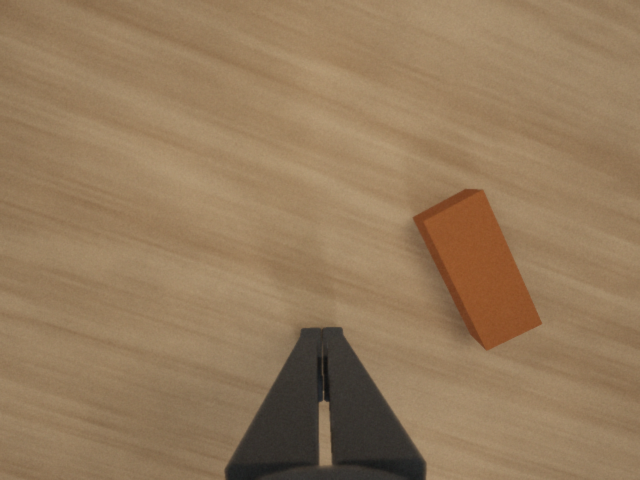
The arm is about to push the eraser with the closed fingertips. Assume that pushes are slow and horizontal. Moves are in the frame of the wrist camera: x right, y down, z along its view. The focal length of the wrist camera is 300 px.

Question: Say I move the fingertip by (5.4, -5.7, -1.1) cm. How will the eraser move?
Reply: It slides, and turns clockwise by about 45° (seen from above).

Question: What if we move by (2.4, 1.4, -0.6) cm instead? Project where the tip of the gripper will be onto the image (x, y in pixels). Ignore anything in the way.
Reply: (386, 390)
